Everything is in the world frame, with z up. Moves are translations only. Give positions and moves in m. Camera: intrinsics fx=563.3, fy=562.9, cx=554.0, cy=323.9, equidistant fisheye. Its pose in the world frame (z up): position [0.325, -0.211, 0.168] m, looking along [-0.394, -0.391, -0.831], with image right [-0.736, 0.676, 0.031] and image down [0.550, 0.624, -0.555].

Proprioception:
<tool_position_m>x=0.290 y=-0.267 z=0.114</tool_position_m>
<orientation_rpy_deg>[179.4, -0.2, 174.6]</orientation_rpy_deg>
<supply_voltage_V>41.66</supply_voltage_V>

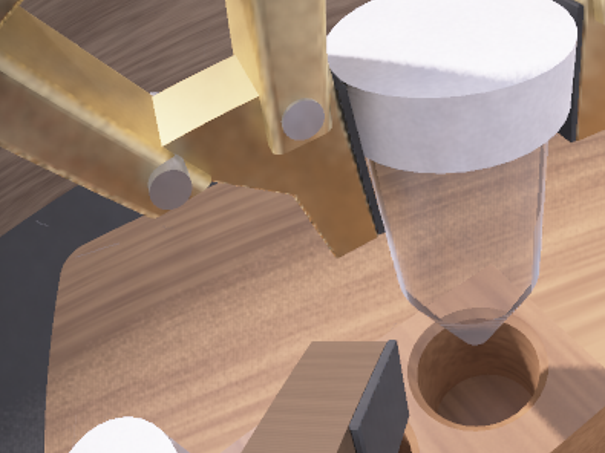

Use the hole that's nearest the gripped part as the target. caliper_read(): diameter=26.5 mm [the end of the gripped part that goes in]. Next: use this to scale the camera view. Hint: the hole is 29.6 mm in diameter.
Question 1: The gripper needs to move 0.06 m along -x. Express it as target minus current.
x=-0.060 y=0.000 z=0.000

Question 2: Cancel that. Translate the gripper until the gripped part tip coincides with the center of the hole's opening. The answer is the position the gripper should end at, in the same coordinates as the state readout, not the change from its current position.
x=0.291 y=-0.266 z=0.102
